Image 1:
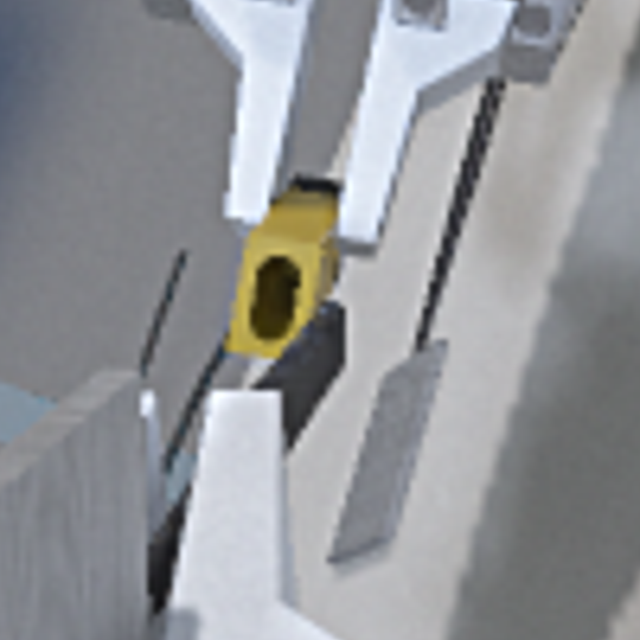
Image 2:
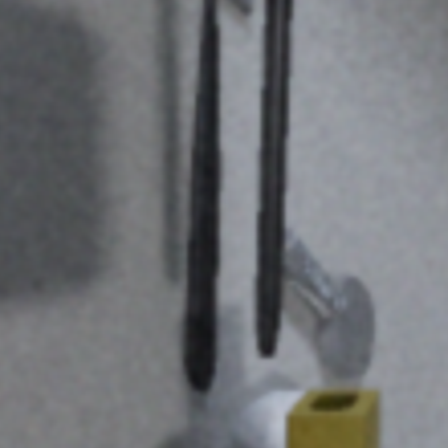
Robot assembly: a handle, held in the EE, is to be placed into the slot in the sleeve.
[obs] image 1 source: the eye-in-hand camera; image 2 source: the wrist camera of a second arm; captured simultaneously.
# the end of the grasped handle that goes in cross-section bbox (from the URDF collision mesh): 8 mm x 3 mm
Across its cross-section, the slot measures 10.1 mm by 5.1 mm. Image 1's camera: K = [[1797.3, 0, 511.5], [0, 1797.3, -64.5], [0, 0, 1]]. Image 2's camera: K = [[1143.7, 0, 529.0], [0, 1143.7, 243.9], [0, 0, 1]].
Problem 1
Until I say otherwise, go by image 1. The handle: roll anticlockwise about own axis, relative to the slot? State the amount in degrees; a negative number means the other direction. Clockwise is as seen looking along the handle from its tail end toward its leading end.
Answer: +12
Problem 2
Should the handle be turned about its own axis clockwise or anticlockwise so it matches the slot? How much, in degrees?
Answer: clockwise, 12 deg
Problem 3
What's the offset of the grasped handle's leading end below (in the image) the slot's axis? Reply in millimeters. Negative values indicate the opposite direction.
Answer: +2.4
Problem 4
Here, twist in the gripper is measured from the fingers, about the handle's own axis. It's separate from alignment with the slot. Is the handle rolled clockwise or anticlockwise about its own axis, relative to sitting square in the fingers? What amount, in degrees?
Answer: 0 deg
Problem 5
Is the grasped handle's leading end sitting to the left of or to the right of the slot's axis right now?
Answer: right
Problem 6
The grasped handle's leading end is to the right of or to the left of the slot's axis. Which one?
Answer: right
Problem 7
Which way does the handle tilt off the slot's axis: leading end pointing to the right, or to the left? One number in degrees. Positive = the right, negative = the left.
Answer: +3
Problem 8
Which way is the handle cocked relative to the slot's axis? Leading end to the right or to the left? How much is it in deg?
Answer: right, 3 deg
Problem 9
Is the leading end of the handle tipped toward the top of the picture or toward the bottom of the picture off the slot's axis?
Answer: down
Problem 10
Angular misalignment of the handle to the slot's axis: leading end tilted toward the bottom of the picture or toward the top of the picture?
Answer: down
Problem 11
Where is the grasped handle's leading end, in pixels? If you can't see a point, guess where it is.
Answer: (337, 330)
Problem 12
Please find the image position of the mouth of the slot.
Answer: (274, 298)
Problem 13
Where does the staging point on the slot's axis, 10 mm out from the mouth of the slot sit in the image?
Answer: (263, 317)
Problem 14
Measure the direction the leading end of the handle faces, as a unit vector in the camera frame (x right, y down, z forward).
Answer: [0.04, 0.03, 1.00]
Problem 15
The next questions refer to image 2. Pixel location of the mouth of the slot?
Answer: (334, 401)
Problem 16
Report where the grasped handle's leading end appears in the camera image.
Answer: (267, 354)
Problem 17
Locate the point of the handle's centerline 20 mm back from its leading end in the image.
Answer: (272, 180)
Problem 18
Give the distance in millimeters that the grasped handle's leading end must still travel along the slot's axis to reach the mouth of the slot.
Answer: 5.3 mm
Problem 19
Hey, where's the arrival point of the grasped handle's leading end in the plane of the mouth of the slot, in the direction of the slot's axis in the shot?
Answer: (267, 399)
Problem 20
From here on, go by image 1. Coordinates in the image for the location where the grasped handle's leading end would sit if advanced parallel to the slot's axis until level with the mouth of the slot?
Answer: (341, 319)
